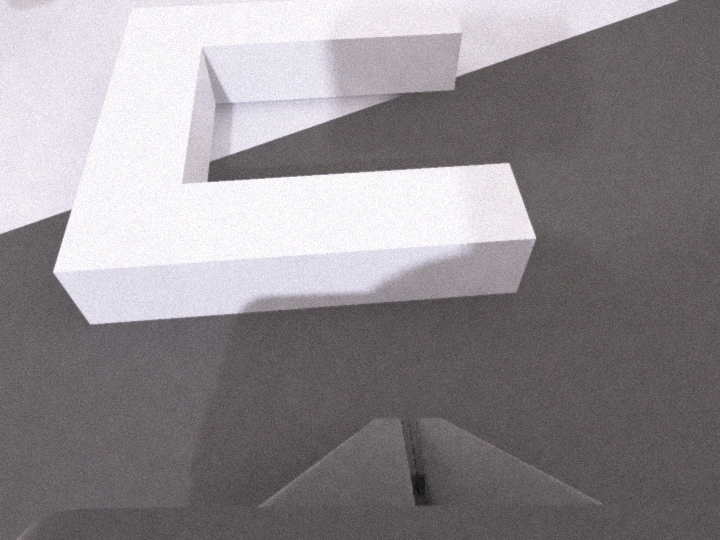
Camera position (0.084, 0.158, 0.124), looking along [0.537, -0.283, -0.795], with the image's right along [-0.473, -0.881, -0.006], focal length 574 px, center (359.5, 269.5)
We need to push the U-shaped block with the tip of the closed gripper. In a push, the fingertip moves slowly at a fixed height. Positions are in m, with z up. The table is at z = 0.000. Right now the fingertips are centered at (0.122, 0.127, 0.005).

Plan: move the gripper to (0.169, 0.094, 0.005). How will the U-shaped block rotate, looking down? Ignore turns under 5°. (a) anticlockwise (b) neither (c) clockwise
a

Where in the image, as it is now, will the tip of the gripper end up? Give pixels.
(421, 229)

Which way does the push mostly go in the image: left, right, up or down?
up

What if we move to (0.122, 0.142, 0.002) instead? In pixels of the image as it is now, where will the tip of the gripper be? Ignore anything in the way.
(344, 463)

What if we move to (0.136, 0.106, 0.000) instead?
(453, 347)
